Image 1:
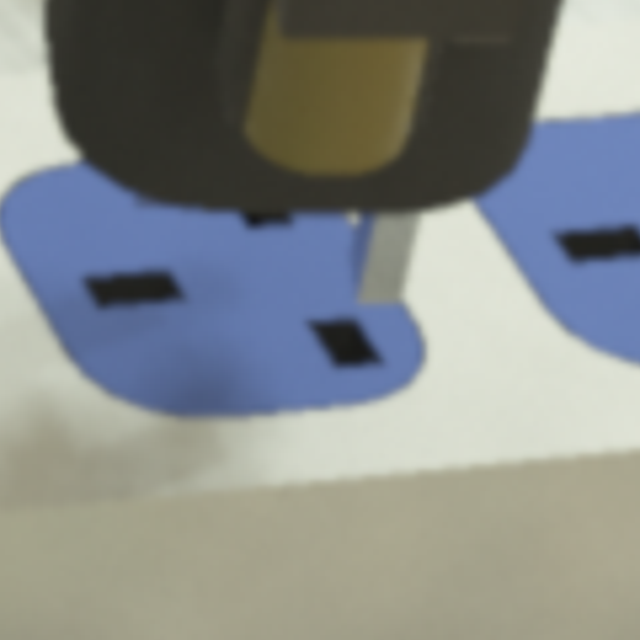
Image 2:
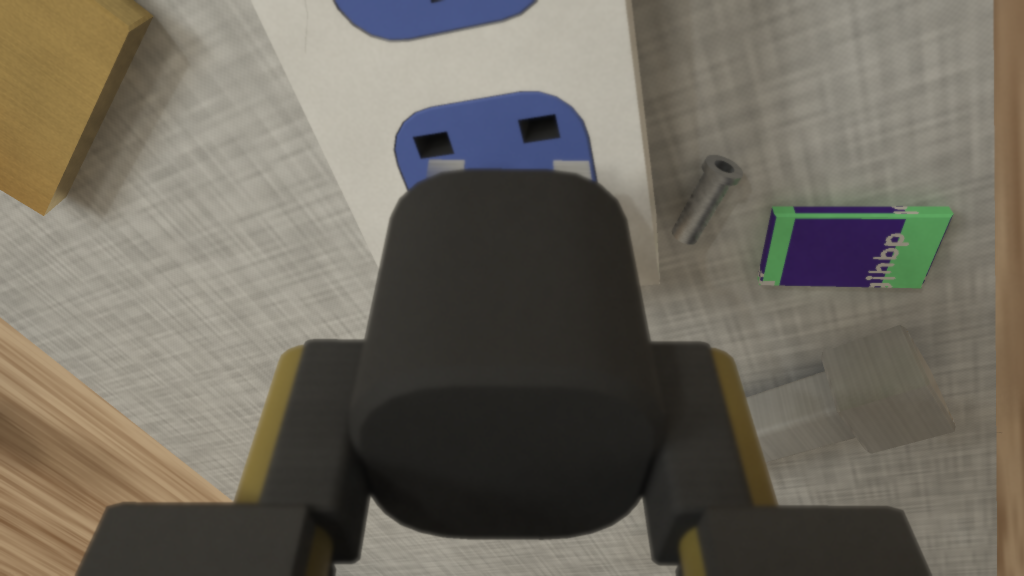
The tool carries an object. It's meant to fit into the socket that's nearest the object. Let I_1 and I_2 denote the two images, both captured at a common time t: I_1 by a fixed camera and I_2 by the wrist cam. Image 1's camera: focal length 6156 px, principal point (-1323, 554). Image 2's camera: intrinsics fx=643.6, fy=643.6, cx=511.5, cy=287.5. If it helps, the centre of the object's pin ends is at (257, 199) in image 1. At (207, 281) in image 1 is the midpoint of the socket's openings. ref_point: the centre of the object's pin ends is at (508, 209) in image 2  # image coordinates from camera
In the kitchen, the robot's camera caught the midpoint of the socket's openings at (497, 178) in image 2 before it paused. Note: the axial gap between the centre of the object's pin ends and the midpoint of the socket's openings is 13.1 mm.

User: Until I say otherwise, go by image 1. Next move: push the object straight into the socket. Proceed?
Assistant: Not yet. Swing the object's rear end 9° away from the viewer, pivoting on its tip. Turn it 15° anticlockwise, as seen from its rear end. Move the object 3 mm to the left and 4 mm away from the viewer. Then guide it straight in.
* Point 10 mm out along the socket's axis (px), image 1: (227, 197)
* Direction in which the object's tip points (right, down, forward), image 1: [0.05, 0.67, 0.74]
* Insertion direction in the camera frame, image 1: [-0.03, 0.76, 0.64]
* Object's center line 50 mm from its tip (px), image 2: (507, 441)
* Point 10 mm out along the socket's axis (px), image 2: (489, 205)
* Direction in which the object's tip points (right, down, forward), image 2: [0.00, -0.72, 0.70]
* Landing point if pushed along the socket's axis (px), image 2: (517, 173)
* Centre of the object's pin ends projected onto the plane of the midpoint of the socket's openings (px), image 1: (230, 309)
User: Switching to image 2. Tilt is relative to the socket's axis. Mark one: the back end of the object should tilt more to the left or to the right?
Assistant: left
